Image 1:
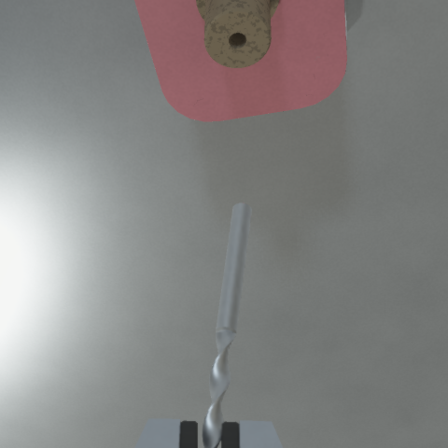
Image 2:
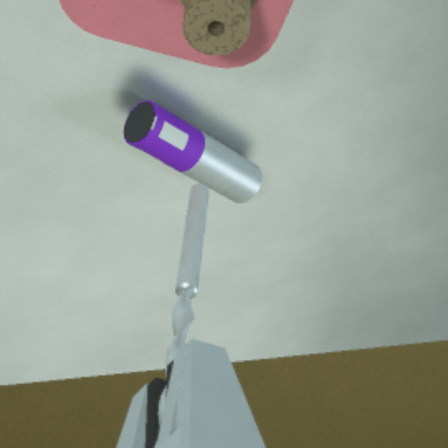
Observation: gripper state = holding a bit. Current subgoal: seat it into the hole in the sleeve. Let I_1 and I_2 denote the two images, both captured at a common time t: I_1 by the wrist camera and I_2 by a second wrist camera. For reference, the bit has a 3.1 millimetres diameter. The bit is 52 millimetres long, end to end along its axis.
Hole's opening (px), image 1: [237, 40]
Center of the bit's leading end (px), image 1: [242, 207]
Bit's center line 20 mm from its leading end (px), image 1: [228, 313]
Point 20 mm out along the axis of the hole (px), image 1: [237, 110]
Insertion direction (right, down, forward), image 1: [0.04, -0.85, 0.53]
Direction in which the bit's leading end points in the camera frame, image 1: [0.14, -0.88, 0.45]
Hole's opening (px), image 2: [216, 28]
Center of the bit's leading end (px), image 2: [199, 190]
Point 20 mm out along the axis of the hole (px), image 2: [211, 96]
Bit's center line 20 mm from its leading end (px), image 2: [188, 275]
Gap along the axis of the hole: 42.9 mm
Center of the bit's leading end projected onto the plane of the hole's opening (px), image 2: [211, 30]
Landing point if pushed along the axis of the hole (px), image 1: [241, 43]
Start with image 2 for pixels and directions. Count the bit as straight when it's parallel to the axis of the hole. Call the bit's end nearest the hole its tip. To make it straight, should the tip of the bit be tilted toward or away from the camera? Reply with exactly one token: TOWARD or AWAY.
TOWARD
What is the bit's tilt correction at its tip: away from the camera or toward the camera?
The tip needs 8° toward the camera.
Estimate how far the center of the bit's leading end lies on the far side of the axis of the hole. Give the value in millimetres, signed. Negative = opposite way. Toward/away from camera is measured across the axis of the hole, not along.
0.4
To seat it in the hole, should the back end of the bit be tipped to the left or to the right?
right
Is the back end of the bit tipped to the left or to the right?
left
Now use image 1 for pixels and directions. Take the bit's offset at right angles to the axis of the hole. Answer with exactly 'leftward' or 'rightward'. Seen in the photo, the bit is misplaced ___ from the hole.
rightward
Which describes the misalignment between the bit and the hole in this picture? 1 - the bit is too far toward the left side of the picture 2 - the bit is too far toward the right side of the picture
2
